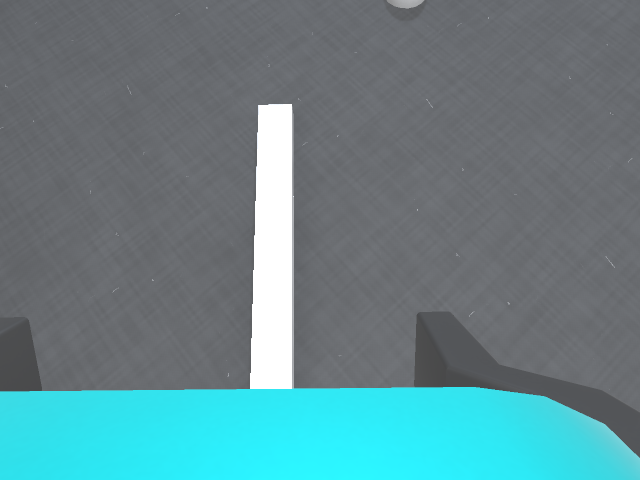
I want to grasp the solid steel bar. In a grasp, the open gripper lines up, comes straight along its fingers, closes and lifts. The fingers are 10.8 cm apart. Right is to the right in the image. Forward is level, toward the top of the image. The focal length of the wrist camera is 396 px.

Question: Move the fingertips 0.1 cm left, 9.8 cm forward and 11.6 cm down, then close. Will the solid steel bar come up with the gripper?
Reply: Yes

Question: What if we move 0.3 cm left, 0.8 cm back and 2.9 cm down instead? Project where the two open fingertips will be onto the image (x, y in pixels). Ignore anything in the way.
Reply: [79, 382] and [389, 379]

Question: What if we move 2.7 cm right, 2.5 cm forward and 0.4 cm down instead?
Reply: [147, 271] and [495, 266]

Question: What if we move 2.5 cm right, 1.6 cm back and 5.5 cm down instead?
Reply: [185, 399] and [452, 396]
